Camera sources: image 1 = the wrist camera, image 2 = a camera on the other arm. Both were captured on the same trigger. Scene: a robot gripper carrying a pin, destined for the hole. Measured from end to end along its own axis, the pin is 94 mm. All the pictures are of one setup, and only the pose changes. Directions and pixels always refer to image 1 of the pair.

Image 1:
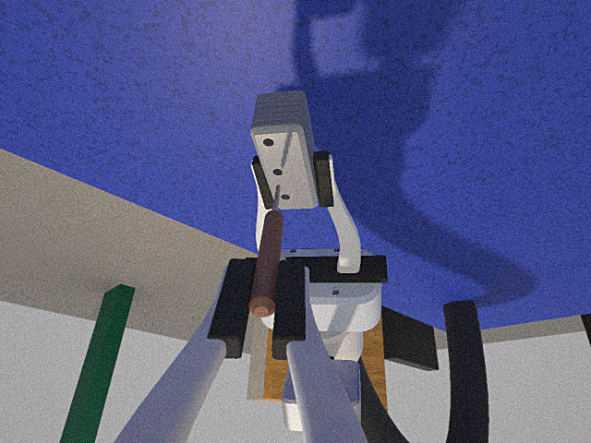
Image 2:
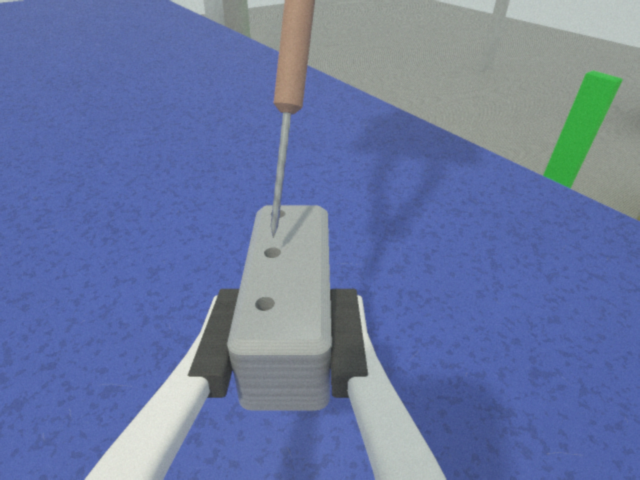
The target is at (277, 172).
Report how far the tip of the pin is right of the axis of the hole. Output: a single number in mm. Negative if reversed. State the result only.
1.3
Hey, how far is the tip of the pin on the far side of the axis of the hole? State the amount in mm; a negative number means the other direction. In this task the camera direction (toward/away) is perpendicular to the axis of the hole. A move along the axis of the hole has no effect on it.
1.4

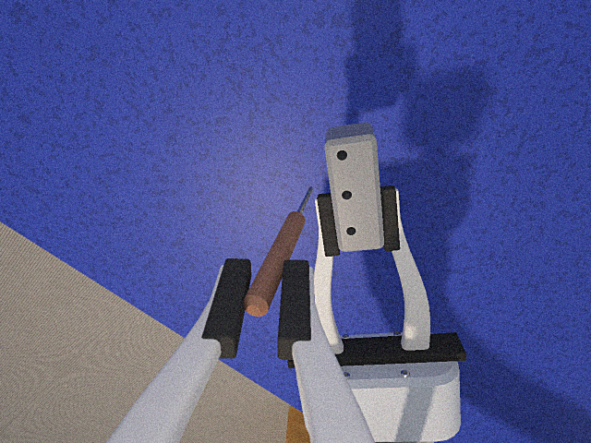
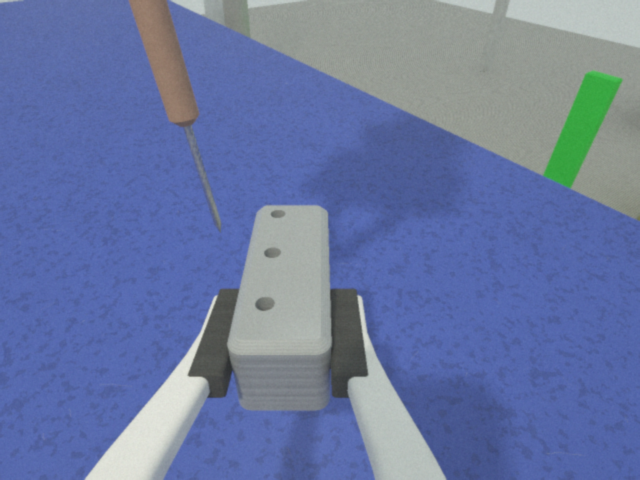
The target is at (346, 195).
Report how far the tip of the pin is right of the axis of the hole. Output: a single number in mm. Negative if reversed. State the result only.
-17.7
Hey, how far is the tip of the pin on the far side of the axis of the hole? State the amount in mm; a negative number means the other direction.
-4.8

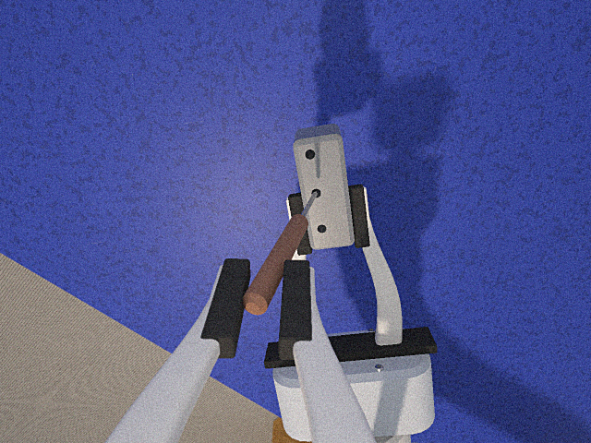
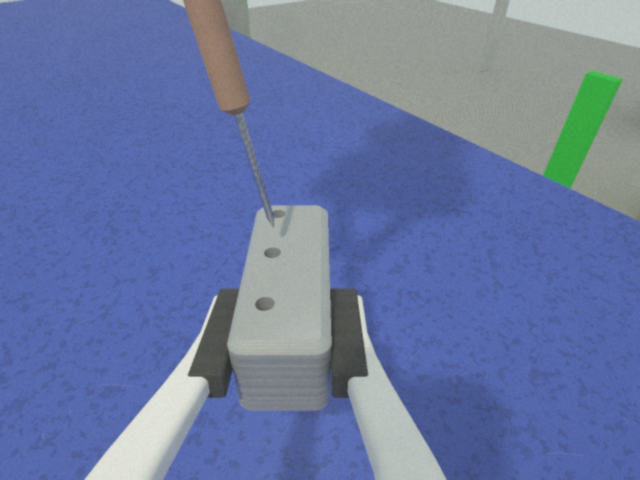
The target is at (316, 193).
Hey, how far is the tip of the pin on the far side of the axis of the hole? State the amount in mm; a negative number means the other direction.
-3.6

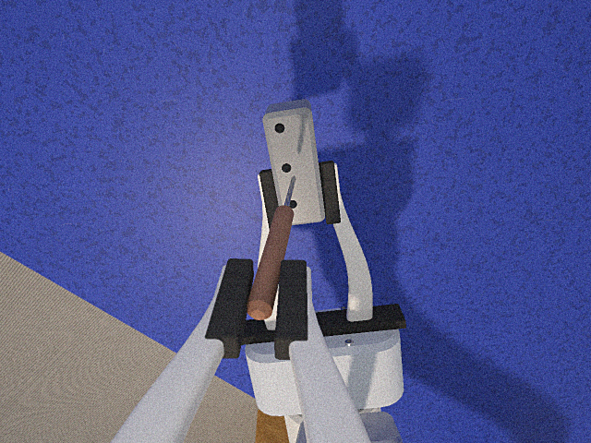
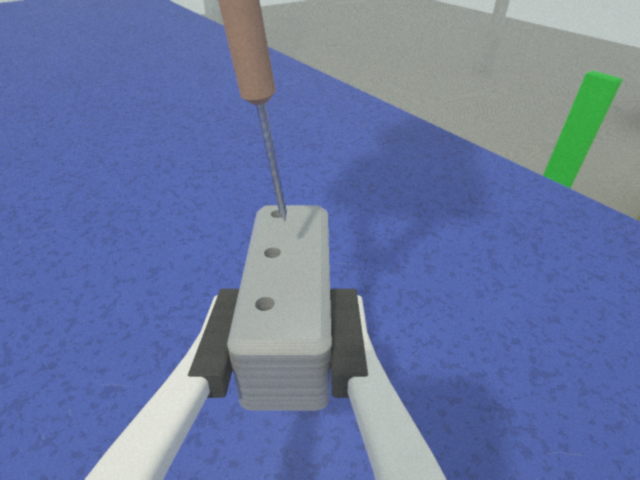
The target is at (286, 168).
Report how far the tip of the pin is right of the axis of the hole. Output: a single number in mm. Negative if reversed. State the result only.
4.4
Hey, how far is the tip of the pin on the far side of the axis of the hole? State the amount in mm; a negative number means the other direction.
-0.4

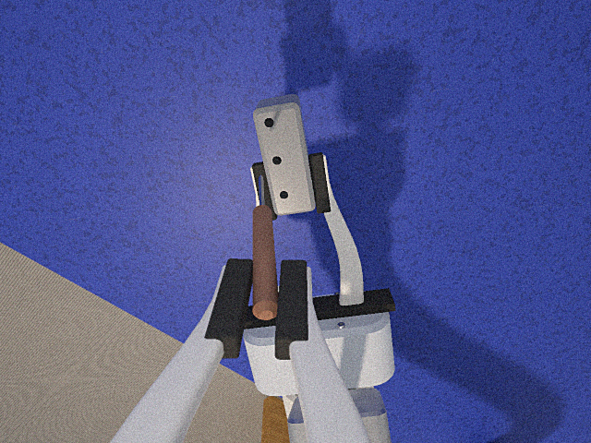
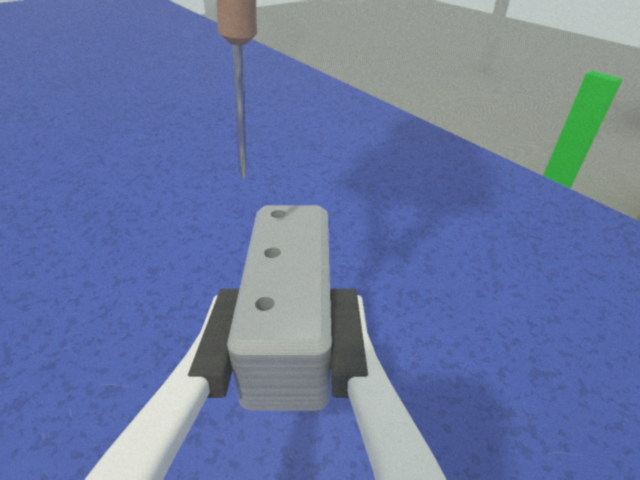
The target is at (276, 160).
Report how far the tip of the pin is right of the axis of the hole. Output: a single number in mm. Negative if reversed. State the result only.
-6.7

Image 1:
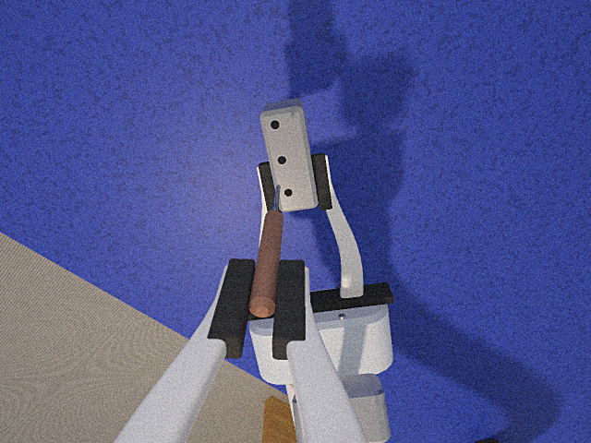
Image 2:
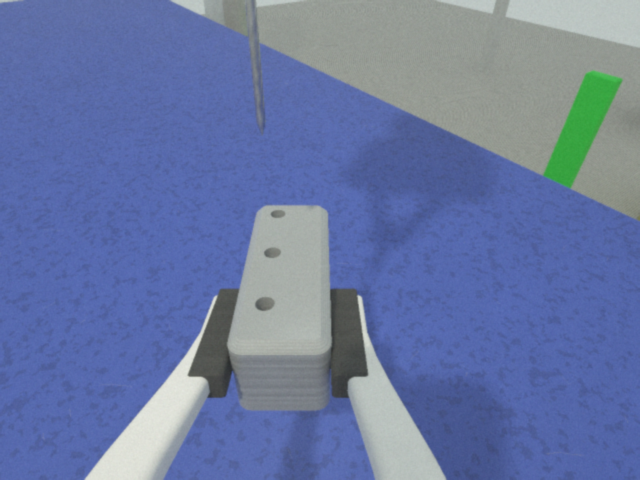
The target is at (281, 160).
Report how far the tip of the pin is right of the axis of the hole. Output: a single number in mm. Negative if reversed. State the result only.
0.0
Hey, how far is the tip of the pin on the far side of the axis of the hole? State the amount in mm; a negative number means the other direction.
0.0
